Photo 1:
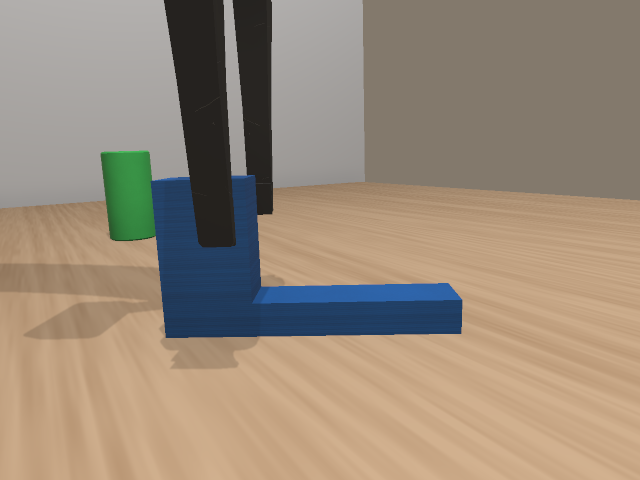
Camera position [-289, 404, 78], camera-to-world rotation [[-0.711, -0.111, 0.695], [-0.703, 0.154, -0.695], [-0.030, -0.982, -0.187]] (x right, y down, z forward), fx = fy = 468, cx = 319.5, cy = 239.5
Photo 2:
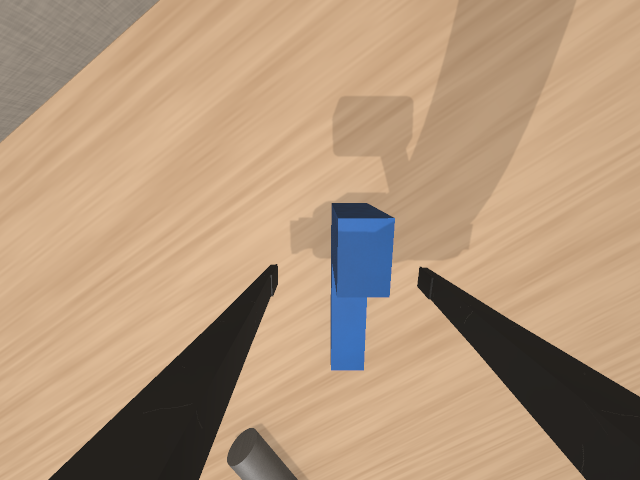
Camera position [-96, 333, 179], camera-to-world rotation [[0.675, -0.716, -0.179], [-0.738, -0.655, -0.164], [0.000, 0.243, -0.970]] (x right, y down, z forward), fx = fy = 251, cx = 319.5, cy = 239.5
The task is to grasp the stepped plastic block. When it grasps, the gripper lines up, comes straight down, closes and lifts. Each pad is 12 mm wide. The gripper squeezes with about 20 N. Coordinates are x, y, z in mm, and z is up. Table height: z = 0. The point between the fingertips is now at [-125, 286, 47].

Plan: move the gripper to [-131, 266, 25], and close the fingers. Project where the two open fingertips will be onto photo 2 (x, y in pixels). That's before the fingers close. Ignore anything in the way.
[299, 286] and [417, 289]

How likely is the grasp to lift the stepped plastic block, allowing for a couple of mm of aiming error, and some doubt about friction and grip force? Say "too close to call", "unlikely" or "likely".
unlikely

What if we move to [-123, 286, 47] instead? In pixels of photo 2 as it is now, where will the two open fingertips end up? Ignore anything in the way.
[280, 271] and [420, 274]

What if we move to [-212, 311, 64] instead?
[133, 367] and [279, 369]

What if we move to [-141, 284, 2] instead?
[275, 267] and [380, 269]

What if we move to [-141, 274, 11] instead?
[284, 280] and [394, 282]

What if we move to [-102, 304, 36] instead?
[282, 218] and [419, 221]

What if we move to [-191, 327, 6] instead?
[186, 278] and [293, 280]

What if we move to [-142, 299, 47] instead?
[240, 280] and [379, 282]
